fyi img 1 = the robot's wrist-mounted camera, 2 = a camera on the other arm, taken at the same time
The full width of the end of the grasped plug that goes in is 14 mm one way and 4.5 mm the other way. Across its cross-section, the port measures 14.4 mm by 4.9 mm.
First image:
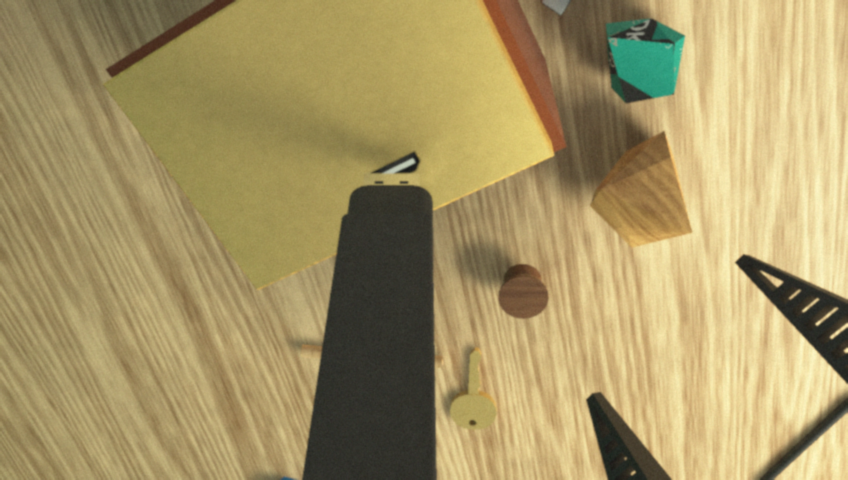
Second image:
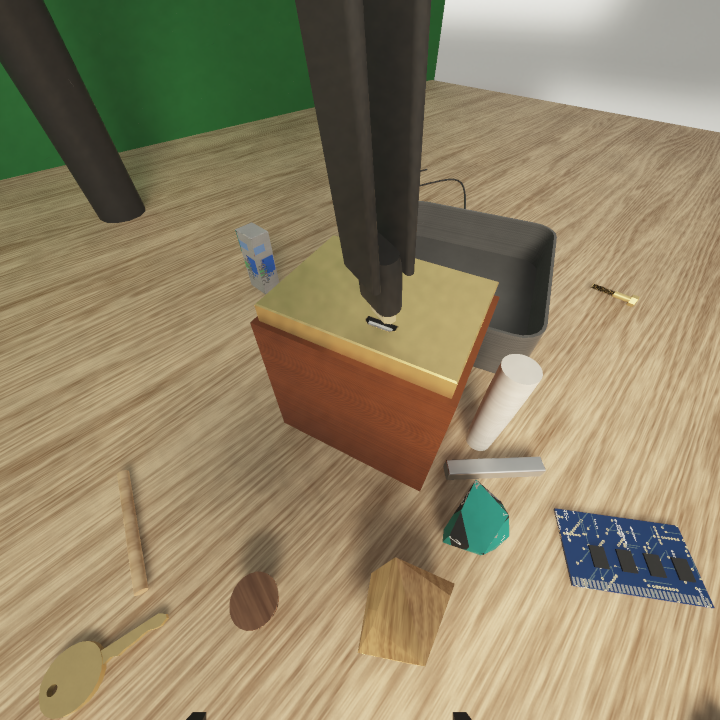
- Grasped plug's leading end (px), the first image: (392, 180)
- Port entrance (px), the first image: (395, 170)
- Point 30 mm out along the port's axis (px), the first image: (378, 221)
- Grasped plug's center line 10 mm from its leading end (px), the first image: (390, 203)
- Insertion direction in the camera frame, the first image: [0.10, -0.48, 0.87]
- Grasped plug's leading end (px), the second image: (381, 313)
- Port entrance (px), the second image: (380, 324)
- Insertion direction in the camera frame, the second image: [-0.01, 0.65, 0.76]
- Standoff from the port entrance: 6 mm
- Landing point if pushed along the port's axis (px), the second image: (380, 324)
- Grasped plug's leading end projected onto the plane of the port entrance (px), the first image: (395, 170)

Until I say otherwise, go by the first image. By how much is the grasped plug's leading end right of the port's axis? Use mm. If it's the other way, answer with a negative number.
0

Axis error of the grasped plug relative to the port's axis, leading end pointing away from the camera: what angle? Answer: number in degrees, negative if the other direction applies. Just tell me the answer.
-8.6

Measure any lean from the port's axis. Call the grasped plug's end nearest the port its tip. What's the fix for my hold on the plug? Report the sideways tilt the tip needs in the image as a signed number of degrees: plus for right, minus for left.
8.5°

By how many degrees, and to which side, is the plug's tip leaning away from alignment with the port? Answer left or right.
8.5 degrees, left

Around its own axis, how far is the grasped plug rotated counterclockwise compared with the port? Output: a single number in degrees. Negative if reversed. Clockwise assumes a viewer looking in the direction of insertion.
-29.4

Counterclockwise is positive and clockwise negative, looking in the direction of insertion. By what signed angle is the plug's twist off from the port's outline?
-29.4°

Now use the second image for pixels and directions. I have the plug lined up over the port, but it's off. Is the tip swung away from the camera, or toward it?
Away from the camera.
